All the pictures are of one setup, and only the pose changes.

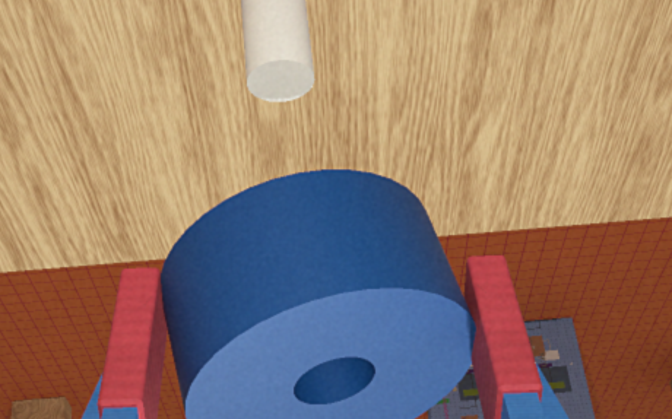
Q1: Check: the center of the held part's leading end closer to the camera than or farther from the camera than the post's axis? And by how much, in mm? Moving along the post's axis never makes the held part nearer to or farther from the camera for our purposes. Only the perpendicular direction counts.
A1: Farther, 1 mm
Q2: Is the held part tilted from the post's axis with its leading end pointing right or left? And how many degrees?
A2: Left, 10°
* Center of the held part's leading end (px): (297, 263)
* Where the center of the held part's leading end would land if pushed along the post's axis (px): (280, 87)

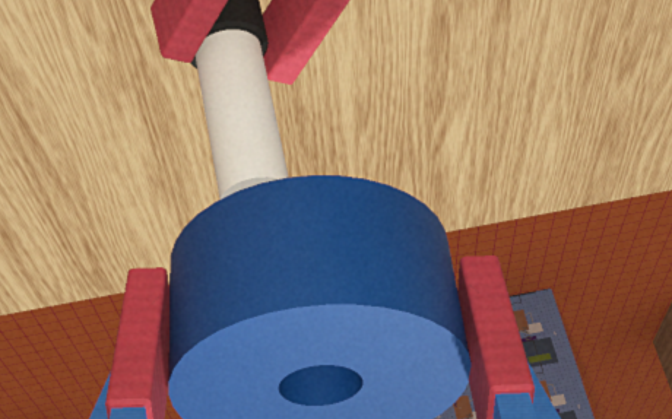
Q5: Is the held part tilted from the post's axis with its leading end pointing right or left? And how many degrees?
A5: Right, 6°
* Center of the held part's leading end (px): (309, 261)
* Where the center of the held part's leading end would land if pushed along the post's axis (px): (294, 190)

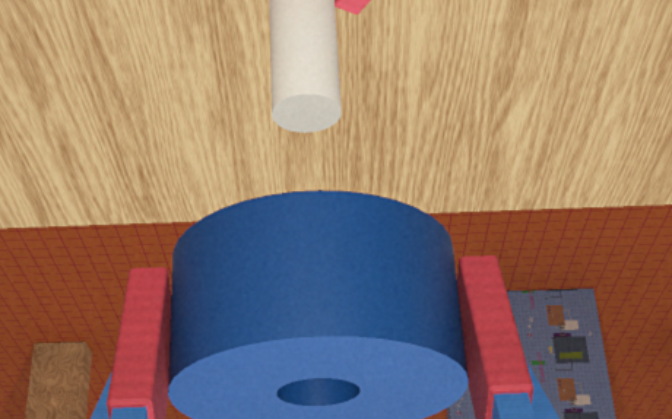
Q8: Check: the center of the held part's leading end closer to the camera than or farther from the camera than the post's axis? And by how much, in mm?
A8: 0 mm
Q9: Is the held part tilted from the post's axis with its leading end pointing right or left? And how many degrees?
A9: 0°
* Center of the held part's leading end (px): (312, 257)
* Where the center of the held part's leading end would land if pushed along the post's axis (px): (306, 113)

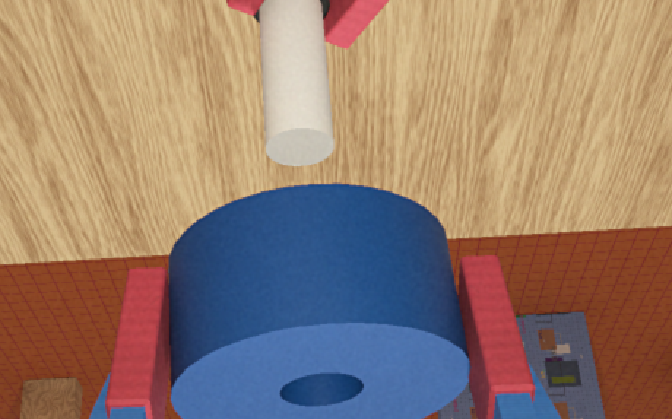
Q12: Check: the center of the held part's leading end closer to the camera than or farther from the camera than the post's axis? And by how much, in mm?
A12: Closer, 4 mm
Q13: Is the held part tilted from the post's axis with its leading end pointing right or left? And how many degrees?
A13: Left, 2°
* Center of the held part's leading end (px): (308, 259)
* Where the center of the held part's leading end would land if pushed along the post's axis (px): (299, 134)

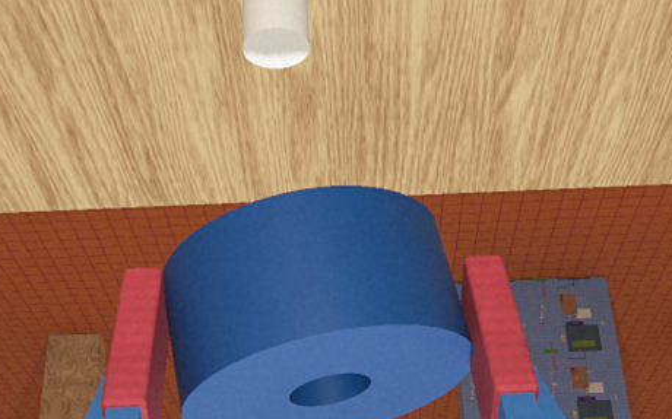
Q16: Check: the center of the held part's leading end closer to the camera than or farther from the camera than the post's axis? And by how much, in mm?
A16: 0 mm
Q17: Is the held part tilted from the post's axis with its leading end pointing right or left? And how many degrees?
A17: Left, 9°
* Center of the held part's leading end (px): (301, 259)
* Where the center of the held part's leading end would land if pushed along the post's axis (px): (293, 46)

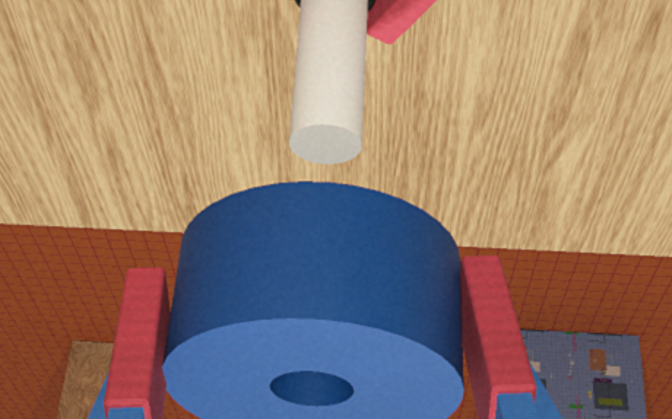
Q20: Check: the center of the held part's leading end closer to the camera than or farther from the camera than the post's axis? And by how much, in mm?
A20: Farther, 5 mm
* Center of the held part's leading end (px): (319, 259)
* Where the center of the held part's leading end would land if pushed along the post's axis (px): (325, 162)

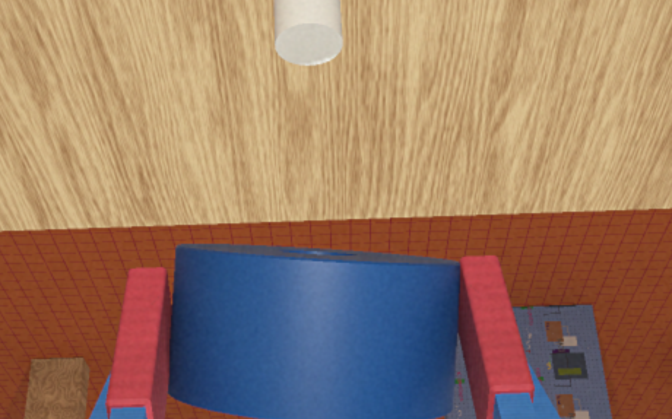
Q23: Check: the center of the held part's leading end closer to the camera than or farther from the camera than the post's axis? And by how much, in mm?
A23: 0 mm
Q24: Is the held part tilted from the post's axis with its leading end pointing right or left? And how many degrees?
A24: Right, 6°
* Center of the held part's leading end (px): (318, 252)
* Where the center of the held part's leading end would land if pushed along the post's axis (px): (308, 44)

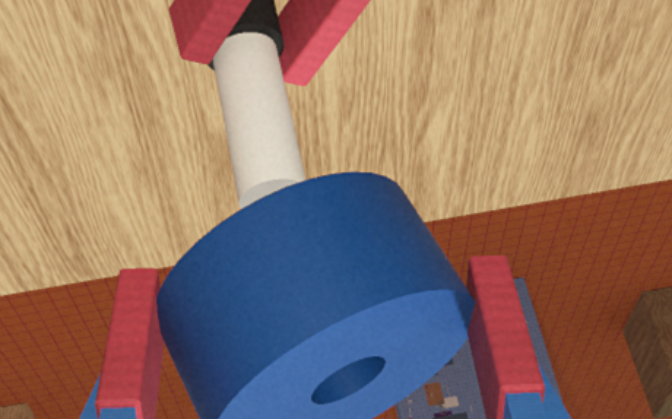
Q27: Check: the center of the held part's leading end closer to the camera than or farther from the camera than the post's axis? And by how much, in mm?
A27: Closer, 4 mm
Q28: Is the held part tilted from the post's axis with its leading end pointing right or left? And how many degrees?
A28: Left, 16°
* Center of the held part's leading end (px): (283, 263)
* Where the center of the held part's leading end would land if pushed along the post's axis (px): (268, 184)
